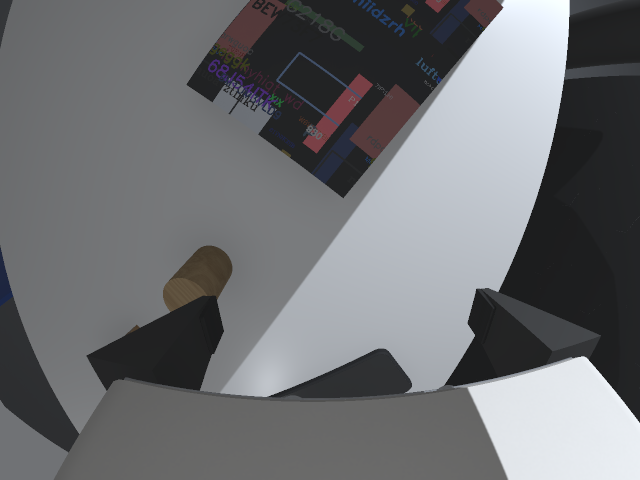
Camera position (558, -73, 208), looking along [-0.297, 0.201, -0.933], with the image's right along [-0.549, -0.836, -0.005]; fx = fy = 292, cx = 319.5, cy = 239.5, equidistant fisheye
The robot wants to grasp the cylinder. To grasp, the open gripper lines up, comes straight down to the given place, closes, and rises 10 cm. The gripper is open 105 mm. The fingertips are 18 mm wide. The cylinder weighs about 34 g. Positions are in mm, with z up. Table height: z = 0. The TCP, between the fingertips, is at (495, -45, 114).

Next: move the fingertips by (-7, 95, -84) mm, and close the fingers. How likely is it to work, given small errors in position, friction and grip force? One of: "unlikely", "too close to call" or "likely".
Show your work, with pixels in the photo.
Open fingertips: (176, 307) and (305, 311)
Their height above the table: 31 mm
Way in: clear.
The fingers overlap it by 25 mm from their tips.
They only catch its edge, so the first finger pushes it aside.
Answer: unlikely

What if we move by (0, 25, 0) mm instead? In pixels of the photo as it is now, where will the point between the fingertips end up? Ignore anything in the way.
(298, 340)

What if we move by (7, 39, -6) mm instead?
(264, 332)

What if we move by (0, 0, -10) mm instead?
(348, 300)

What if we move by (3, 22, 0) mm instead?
(299, 333)

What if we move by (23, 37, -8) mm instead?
(245, 304)

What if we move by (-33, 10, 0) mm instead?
(368, 371)

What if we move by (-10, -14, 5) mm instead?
(396, 321)

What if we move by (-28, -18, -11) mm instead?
(411, 322)
